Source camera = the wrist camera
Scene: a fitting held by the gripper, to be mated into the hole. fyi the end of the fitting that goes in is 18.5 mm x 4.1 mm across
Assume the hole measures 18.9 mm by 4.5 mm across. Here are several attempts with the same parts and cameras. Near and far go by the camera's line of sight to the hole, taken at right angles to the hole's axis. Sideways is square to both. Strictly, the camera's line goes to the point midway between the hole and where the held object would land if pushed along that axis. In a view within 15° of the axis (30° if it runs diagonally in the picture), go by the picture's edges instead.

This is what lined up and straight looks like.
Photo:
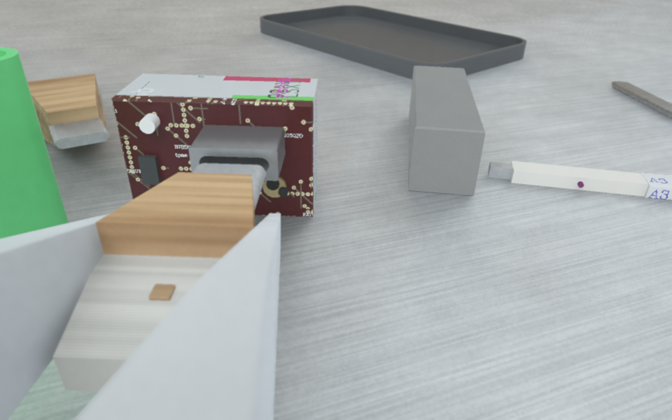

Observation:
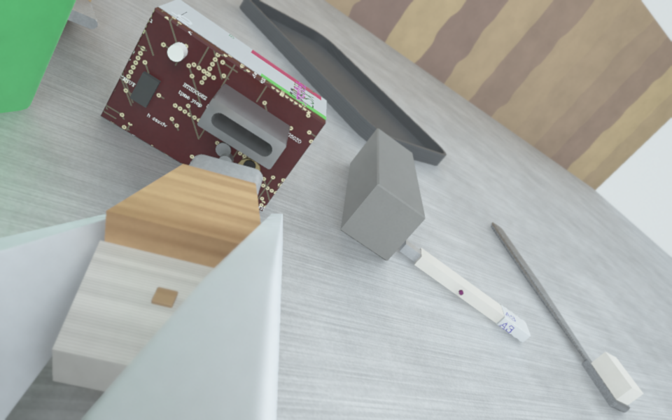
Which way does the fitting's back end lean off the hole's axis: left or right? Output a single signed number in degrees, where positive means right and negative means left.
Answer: 0.0
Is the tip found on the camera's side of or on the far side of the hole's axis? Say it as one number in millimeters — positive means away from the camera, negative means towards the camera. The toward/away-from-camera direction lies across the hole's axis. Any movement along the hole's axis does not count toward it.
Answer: 5.4
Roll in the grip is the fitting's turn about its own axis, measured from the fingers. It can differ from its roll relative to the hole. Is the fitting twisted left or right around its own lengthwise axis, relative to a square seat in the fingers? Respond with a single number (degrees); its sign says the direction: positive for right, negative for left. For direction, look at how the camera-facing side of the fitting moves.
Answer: 15.2
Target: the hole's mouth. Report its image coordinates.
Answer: (242, 135)

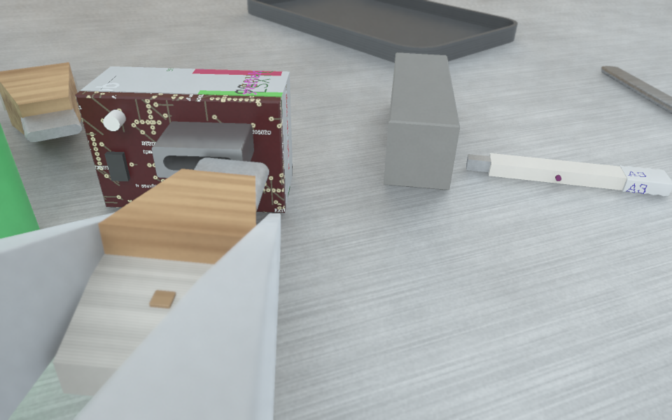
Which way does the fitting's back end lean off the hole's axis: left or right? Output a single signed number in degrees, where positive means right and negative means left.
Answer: -1.2
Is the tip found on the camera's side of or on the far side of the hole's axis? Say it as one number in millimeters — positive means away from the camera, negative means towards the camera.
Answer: -4.9
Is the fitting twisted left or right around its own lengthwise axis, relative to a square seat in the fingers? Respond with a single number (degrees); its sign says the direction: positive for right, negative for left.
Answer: 3.4
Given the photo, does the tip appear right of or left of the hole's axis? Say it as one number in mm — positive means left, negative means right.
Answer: -8.5
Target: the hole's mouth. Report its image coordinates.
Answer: (198, 163)

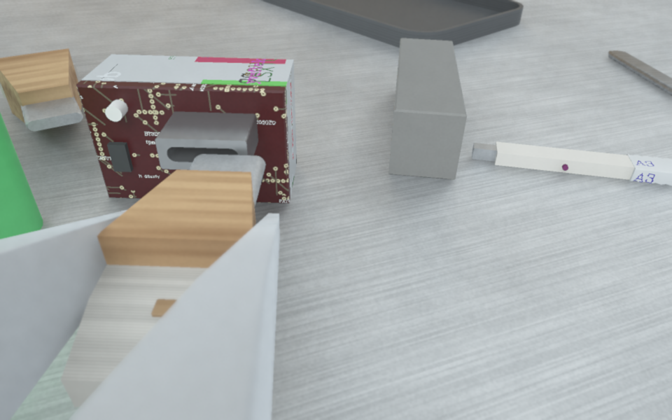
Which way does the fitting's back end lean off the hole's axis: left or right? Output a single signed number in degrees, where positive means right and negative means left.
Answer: 0.7
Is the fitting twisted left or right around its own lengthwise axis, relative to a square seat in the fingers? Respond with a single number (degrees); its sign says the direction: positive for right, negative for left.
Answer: 0.0
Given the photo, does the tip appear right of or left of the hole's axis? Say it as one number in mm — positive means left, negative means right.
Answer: -7.0
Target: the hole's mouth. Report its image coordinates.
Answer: (202, 155)

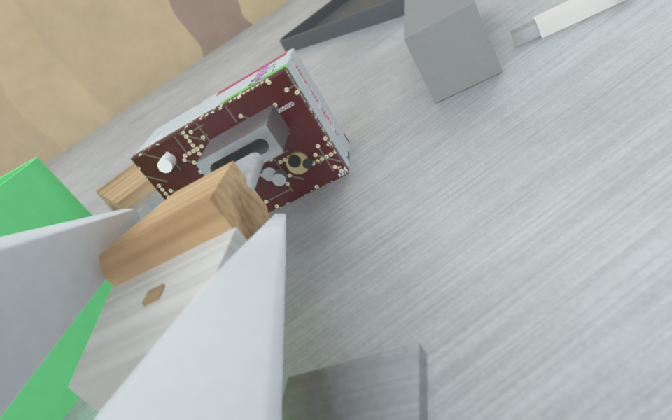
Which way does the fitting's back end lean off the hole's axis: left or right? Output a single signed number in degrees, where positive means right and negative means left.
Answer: 0.0
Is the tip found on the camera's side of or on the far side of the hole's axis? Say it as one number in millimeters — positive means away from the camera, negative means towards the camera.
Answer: 0.0
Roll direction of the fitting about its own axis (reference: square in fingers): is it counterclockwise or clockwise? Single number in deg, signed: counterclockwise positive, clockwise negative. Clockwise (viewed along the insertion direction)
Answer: 30.9
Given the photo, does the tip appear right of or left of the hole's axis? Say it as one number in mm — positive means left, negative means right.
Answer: -0.2
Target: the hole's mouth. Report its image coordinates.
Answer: (239, 157)

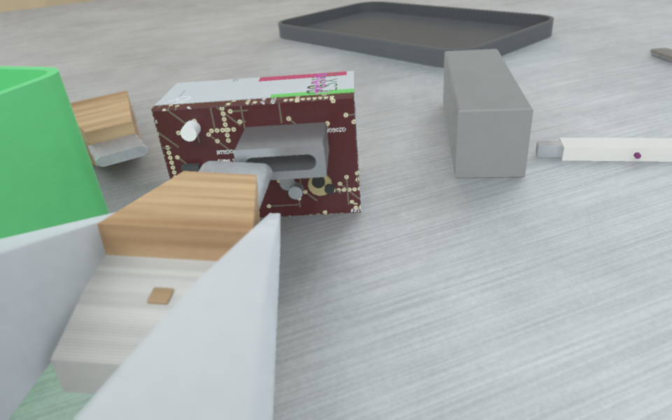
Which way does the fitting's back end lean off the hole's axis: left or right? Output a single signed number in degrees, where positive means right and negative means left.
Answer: -1.5
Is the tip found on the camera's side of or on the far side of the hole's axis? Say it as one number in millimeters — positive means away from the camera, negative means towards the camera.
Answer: 5.1
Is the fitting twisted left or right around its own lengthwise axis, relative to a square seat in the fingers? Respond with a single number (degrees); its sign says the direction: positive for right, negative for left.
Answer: 0.0
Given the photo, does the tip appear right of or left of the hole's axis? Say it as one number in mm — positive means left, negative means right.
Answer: 9.9
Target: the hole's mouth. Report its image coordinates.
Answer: (280, 163)

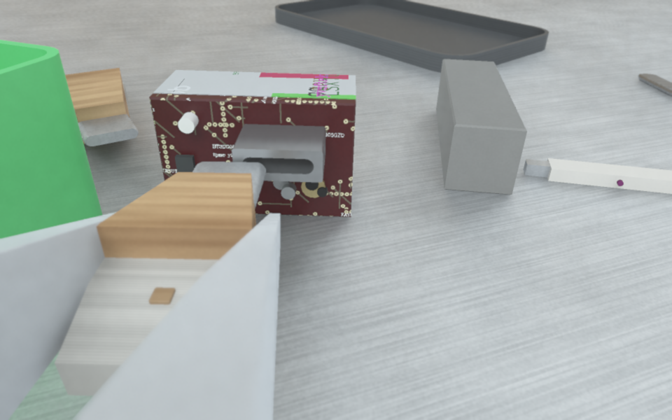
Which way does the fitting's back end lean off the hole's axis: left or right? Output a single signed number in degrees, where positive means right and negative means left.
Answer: 0.0
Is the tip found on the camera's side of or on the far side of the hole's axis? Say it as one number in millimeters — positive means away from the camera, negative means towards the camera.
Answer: 5.0
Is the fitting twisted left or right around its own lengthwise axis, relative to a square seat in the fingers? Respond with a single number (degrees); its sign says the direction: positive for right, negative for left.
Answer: -1.0
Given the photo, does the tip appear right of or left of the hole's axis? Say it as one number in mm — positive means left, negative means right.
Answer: 11.1
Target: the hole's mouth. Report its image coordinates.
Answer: (277, 165)
